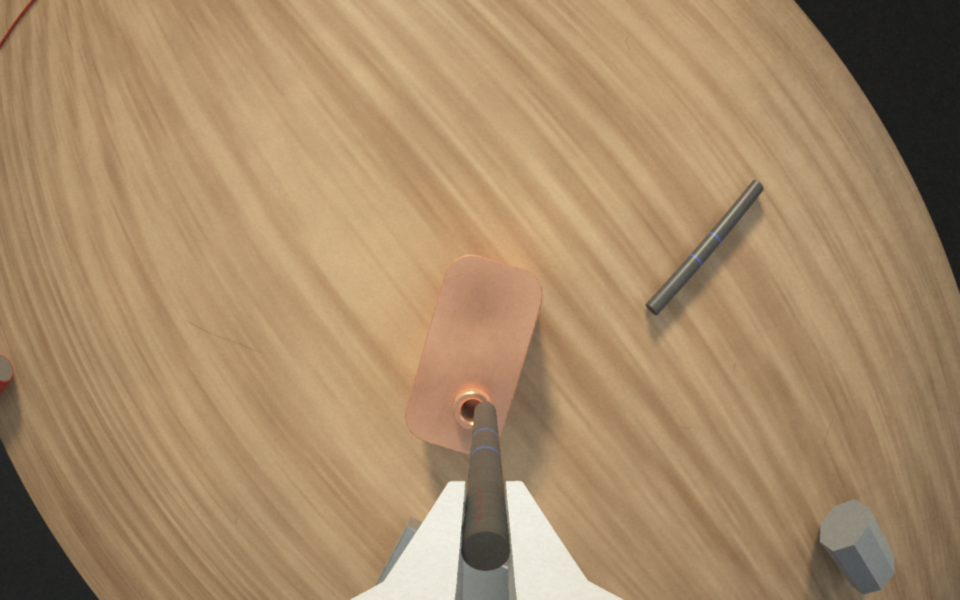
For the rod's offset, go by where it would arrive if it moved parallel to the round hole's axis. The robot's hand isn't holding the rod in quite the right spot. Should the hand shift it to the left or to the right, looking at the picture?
It should shift it to the left.
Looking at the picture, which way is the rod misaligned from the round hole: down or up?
Up
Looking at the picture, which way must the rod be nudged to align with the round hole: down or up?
Down
